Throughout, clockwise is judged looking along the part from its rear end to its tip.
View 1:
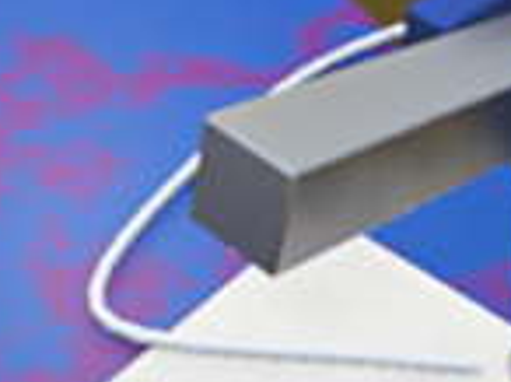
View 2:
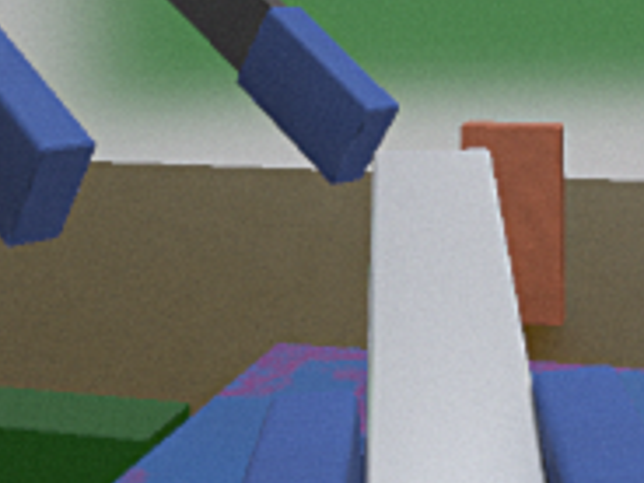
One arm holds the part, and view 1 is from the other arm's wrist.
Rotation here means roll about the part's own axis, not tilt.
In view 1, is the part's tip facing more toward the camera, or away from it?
Toward
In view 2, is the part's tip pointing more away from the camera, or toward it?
Away
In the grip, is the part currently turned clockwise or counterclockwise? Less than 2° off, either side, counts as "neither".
Clockwise
